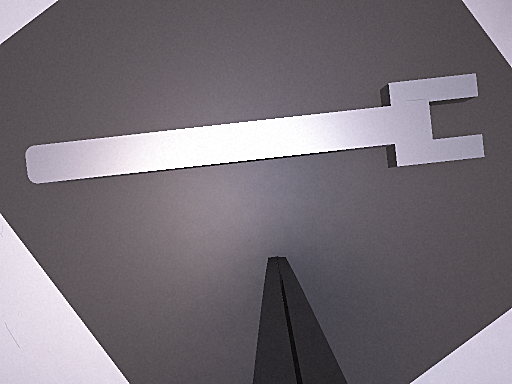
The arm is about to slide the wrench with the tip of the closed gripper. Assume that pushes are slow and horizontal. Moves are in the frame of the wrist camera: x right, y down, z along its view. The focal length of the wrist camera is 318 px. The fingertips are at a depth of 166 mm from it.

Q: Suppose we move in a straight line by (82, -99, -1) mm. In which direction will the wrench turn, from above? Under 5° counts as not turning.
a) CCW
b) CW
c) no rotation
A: a
